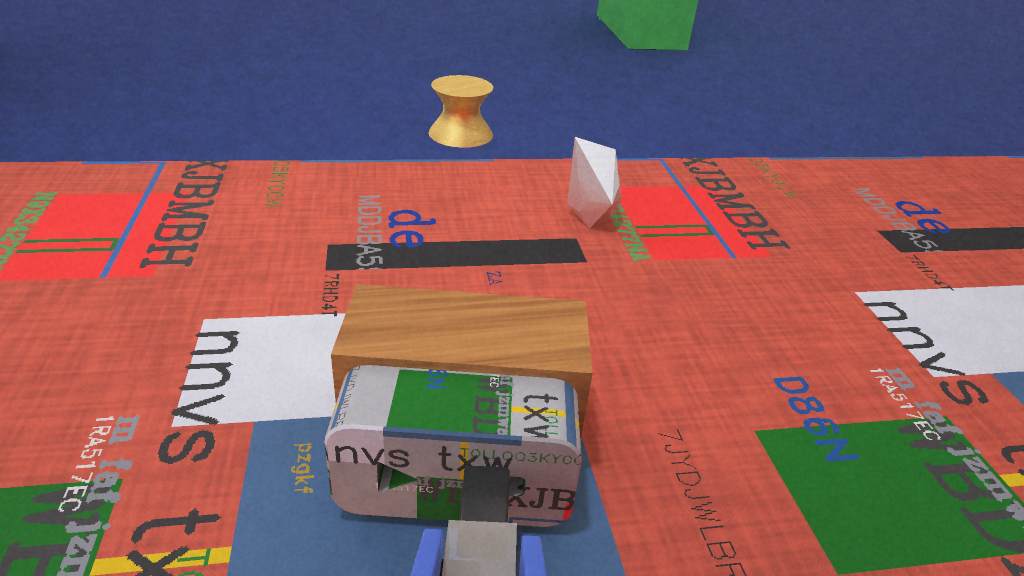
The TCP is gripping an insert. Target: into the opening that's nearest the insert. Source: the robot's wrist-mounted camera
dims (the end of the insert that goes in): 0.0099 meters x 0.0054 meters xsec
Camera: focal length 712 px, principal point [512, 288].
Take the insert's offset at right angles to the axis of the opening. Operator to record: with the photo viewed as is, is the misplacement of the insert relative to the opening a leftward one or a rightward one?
Leftward

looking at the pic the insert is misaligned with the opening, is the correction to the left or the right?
to the right

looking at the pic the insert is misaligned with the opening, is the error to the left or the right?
to the left

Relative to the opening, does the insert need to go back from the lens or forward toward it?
Back from the lens, 3.7 mm.

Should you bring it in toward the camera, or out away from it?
Out away from it

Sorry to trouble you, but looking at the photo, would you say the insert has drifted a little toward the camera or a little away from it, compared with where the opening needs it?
toward
